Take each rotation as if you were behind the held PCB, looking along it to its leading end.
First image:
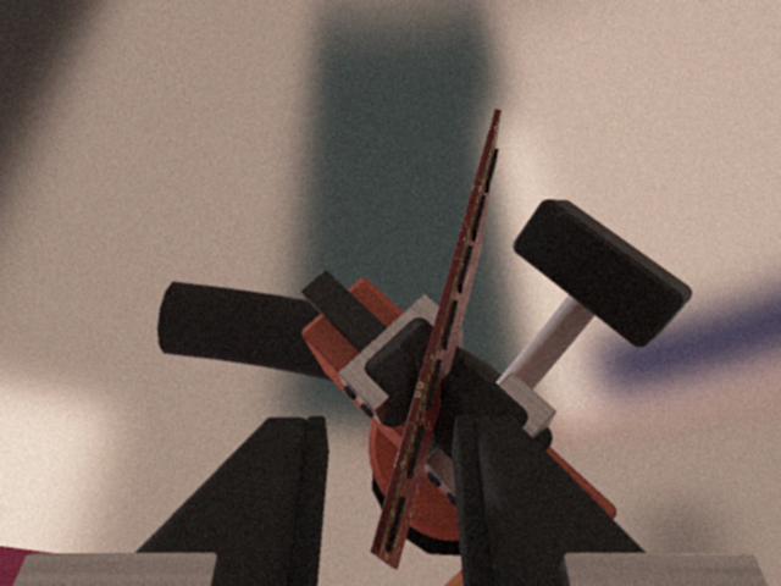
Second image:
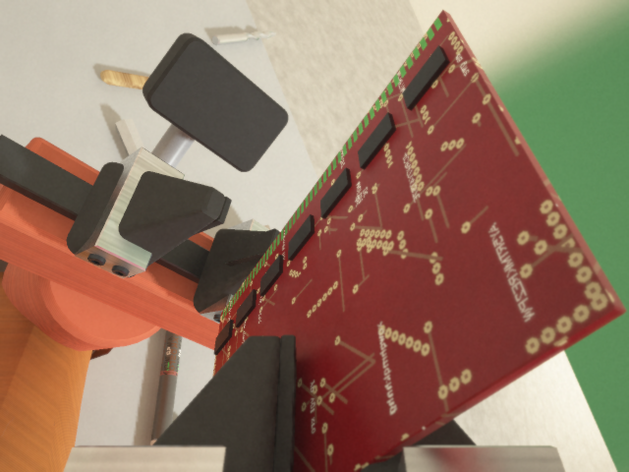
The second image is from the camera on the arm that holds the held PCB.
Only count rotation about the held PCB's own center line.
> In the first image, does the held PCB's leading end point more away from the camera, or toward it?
toward
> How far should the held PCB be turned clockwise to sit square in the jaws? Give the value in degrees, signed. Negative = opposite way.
-30
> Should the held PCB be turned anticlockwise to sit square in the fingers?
yes
